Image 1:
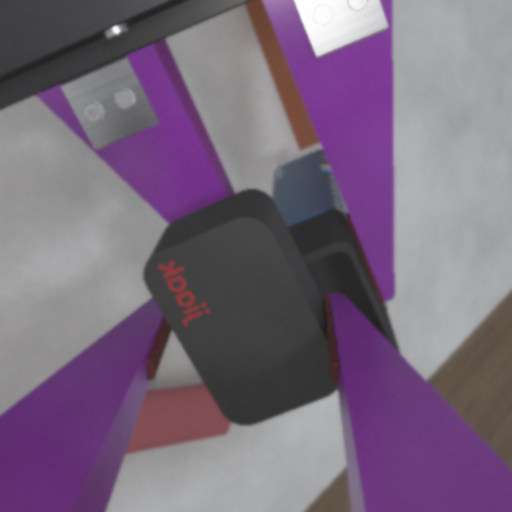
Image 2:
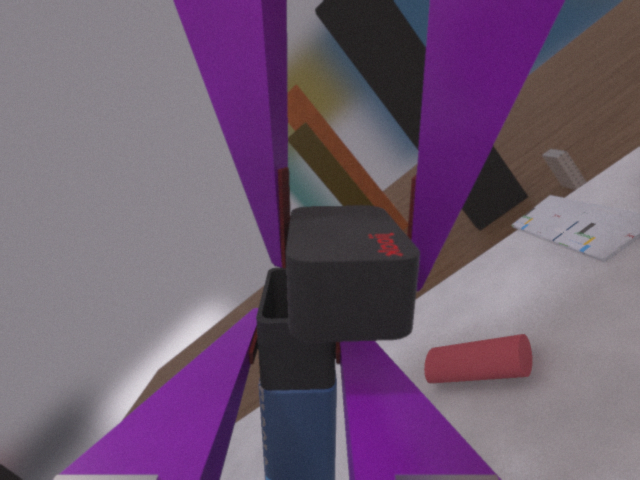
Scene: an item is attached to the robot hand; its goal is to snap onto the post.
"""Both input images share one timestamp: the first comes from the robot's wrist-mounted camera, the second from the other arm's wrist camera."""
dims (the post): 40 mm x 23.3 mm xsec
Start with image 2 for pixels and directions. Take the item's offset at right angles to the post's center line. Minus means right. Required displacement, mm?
13.4 mm
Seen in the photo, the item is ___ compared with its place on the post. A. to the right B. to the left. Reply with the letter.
A
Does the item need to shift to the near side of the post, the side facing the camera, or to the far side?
far
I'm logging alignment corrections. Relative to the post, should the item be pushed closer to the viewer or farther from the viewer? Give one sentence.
It should be pushed farther from the viewer.
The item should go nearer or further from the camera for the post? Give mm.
Further, 21.9 mm.
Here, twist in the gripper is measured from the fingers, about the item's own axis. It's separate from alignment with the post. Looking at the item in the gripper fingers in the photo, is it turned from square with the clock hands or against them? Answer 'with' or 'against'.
against
